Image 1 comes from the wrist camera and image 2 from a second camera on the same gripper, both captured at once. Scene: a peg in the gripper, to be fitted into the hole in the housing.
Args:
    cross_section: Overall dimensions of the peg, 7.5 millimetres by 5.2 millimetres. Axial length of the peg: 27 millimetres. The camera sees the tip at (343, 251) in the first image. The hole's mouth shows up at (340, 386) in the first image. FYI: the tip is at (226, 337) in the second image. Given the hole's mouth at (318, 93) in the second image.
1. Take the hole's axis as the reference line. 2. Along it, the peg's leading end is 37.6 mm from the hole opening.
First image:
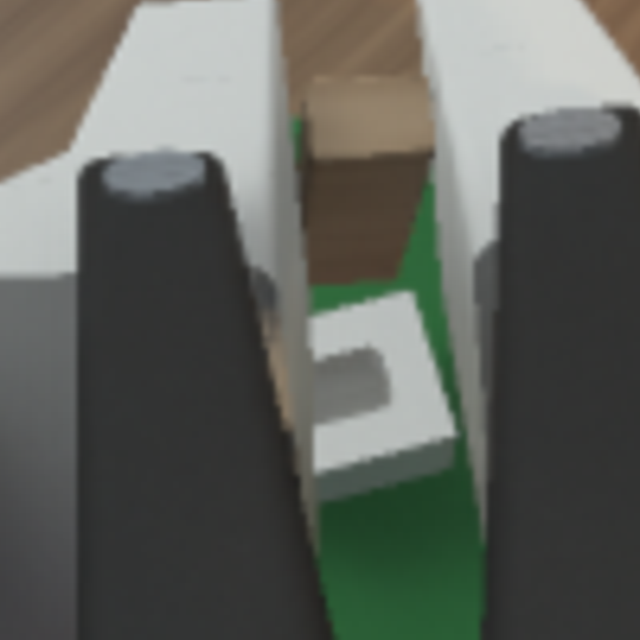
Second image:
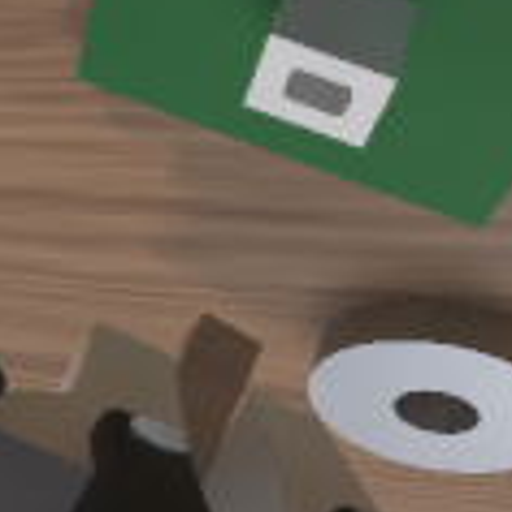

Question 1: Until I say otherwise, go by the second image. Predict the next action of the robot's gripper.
Swing the peg's tail end 4 degrees right and 3 degrees farther from the camera, pivoting on its tip. Turn it 10 degrees counterclockwise, as seen from its tail end. Shift the peg 1.1 mm right. Then guide it straight in.

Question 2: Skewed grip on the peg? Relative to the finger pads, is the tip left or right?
right

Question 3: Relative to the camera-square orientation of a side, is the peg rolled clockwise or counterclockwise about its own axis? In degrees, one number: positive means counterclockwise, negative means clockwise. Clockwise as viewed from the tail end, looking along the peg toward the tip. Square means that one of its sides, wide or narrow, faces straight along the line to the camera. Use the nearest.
-12
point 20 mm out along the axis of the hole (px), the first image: (335, 325)
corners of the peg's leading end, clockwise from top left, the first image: (287, 221), (393, 214), (399, 280), (292, 288)
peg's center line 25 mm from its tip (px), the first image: (367, 129)
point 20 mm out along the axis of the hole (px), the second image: (278, 215)
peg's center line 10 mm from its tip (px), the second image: (192, 410)
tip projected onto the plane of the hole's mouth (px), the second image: (310, 91)
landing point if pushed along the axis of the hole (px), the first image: (352, 382)

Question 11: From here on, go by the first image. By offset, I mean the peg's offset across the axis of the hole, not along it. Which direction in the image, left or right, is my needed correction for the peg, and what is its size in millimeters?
Left, 1.0 mm
